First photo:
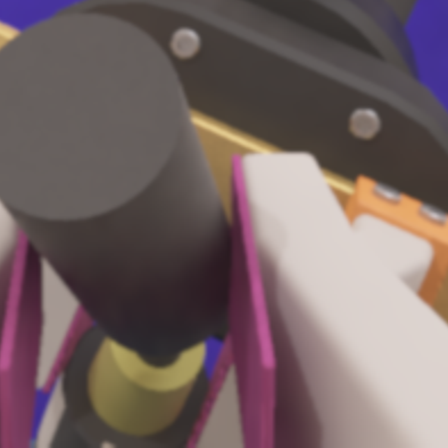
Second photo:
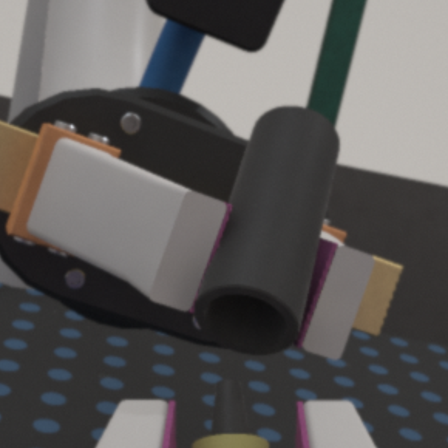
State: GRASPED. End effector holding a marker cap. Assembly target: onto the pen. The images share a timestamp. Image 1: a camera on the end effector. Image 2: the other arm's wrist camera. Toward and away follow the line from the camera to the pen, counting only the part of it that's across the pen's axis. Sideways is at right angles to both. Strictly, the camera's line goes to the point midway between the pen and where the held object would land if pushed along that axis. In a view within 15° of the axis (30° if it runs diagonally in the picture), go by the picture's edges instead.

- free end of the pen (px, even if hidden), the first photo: (174, 311)
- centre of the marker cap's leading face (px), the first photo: (161, 274)
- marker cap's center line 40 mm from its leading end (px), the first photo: (84, 133)
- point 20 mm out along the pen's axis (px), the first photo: (213, 233)
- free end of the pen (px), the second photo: (228, 383)
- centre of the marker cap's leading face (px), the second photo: (245, 322)
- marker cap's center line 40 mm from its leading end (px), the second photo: (291, 156)
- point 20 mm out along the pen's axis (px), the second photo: (224, 262)
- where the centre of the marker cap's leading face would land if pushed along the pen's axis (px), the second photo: (248, 386)
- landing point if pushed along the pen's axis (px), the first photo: (143, 312)

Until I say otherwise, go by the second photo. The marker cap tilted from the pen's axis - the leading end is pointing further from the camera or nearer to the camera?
nearer

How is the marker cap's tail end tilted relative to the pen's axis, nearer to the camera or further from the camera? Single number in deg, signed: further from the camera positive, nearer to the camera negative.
16

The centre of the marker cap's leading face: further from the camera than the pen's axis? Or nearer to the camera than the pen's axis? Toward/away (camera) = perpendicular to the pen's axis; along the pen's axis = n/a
further

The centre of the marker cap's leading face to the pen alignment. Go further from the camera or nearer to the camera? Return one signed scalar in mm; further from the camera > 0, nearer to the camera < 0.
-2

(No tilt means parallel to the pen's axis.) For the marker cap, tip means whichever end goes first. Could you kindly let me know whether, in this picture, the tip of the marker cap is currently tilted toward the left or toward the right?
The tip is tilted toward the left.

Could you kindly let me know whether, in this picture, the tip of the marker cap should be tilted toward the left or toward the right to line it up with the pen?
The tip should be tilted toward the right.
